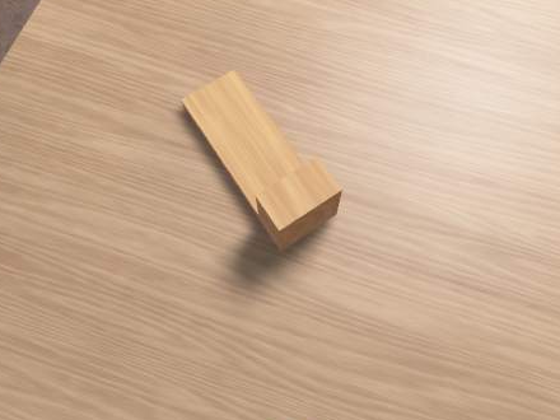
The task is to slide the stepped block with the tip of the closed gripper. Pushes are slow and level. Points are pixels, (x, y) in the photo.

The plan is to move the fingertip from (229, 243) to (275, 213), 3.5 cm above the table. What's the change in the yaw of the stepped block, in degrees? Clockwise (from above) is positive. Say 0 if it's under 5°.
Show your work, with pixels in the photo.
In the photo, it goes mostly right.
The center of mass is at (273, 174). Projected to the push's height, it's at (272, 161).
The push's line passes below the center of mass.
Pushing right, below the center of mass, turns it counterclockwise.
Answer: -8
